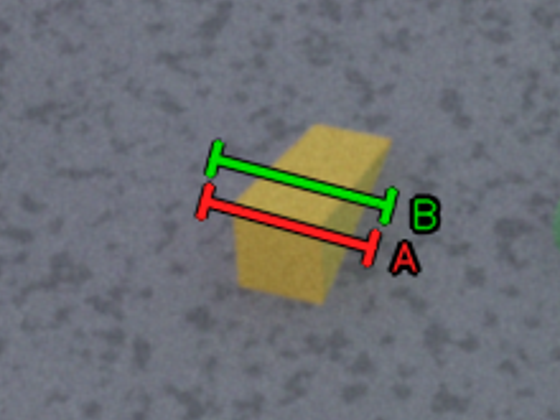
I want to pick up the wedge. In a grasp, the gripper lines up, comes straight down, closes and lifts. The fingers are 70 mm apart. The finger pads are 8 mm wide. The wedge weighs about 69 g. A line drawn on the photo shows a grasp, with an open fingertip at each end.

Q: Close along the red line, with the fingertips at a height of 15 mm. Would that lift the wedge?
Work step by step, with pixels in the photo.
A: Open fingertips: [205, 201] and [371, 248]
Way in: clear.
The fingers overlap it by 21 mm from their tips.
Width at the pads: 34 mm
Once gripped, the pads press on it head-on.
Weight: about 69 g
Center of mass: [307, 208], 12 mm horizontally from the middle of where it's gripped
The pads can hold that.
Answer: Yes.
